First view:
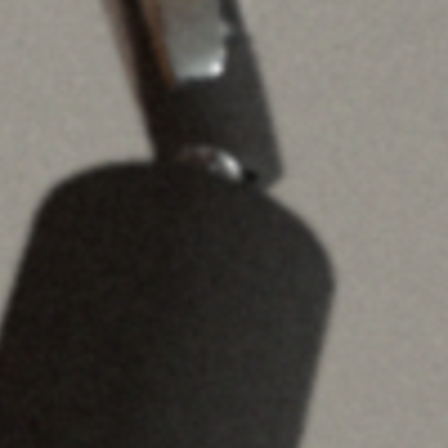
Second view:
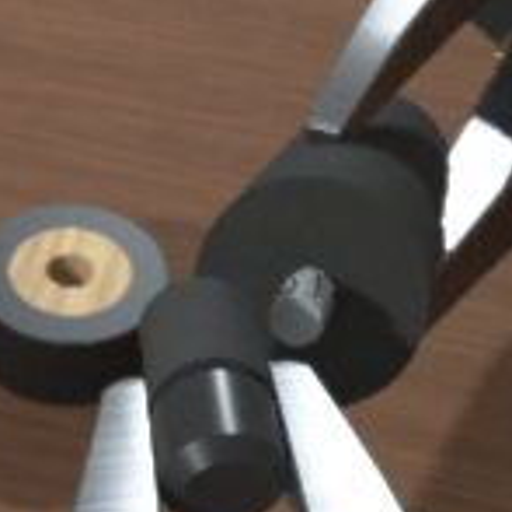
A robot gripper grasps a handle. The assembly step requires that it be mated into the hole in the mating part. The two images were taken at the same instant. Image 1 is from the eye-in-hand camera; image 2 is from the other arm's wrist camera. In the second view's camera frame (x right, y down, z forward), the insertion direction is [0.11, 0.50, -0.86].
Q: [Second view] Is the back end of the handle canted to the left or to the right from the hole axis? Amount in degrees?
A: 13 degrees right
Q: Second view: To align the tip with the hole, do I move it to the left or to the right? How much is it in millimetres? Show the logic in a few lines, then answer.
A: Tip at [296, 320], hole at [197, 323]
Gap along the axis ≈ 2.4 mm
Pushed straight in, it lands at [299, 335]
Its miss has a component of 97.7 px to the right
Scale that way ≈ 9.54 px/mm
Offset = 97.7 / 9.54 = 10.2 mm
Final answer: 10.2 mm left
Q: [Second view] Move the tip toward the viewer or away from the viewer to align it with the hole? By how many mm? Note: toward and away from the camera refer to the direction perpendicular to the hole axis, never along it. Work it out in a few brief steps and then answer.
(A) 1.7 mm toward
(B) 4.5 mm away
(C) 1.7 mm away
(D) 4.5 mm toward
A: The second view: tip at [296, 320], hole at [197, 323]
The first view: tip at [207, 168], hole at [222, 184]
Let g be the gap along the axis, d the offset away from the second view's camera, and s the offset to the right in the second view
s ≈ 10.2 mm
In the second view it looks -1.6 mm out along the axis: 0.65 g - 0.76 d + 0.03 s = -1.6
In the first view it looks -1.7 mm out along the axis: 0.94 g - 0.11 d - 0.33 s = -1.7
Solving: g = 2.3 mm, d = 4.5 mm
Final answer: D
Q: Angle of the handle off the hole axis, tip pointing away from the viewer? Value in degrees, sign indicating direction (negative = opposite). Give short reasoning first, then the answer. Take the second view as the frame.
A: Tip at [296, 320]
50 mm back along its center line: [346, 221]
If it were straight, that would be at [234, 73]
The difference has a component of 138.0 px away from the viewer
At about 6.09 px/mm, that's 138.0 / 6.09 = 22.7 mm
Its back end leans asin(22.7 / 50) = 27° that way, so its tip points toward the viewer
Final answer: -27
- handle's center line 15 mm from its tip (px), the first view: [171, 297]
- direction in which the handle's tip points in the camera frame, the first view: [0.26, -0.75, 0.61]
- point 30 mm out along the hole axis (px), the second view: [169, 158]
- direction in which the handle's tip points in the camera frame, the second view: [-0.20, 0.09, -0.97]
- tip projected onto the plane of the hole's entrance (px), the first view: [201, 144]
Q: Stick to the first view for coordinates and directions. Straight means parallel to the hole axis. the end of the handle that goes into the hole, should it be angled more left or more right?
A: left
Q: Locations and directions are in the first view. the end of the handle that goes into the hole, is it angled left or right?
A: right
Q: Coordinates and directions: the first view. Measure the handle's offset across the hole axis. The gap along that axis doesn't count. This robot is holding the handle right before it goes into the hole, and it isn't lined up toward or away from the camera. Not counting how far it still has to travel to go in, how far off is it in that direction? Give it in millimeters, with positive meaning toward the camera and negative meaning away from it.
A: +11.2 mm
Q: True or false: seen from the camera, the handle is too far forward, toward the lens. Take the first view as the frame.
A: True
